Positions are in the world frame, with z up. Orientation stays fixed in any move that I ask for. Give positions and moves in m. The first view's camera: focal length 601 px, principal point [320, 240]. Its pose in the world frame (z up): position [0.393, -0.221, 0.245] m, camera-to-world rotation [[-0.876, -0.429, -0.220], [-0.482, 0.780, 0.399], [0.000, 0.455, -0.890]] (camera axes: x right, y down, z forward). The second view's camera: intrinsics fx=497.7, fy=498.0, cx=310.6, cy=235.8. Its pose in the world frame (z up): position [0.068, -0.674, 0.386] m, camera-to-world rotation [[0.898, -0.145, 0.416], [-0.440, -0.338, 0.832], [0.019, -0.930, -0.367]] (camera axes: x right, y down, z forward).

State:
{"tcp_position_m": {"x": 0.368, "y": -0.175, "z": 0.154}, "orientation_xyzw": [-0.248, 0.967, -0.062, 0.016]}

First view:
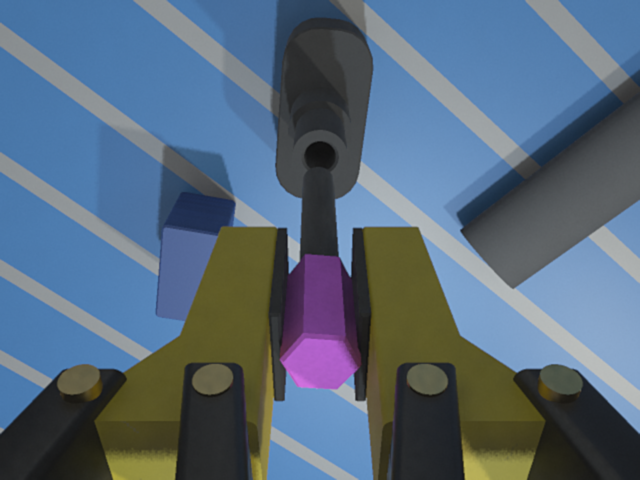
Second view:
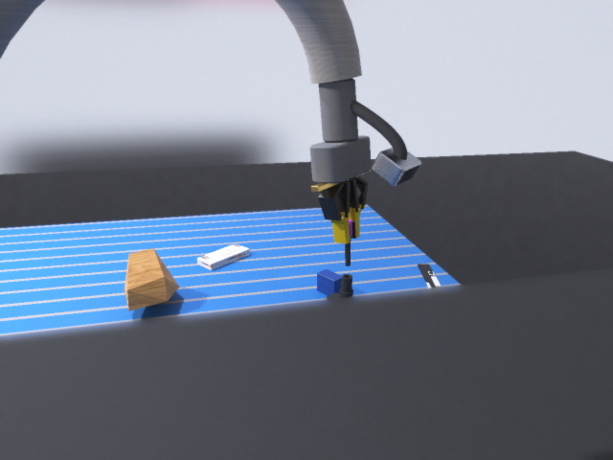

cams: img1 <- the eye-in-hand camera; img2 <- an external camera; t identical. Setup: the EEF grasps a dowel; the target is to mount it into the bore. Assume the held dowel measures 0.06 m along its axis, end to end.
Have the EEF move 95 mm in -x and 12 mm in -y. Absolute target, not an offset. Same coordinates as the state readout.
{"x": 0.273, "y": -0.187, "z": 0.154}
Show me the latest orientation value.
[-0.248, 0.967, -0.062, 0.016]
